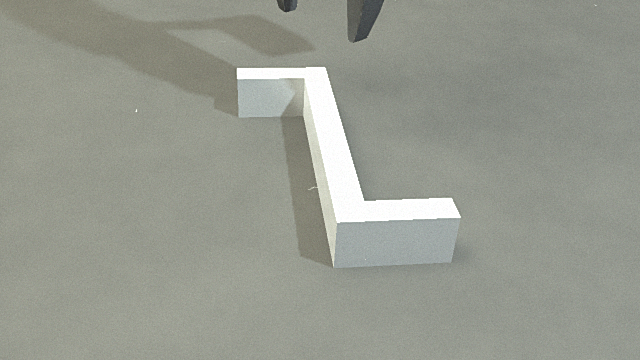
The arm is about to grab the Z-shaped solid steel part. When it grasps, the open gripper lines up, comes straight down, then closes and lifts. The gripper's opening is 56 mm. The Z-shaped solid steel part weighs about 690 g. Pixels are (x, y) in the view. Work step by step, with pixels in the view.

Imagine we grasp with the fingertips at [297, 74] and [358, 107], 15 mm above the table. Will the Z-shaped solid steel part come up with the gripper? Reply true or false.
Way in: clear.
The fingers overlap it by 11 mm from their tips.
They meet a corner or a slope.
That's too steep for friction to hold.
Answer: false
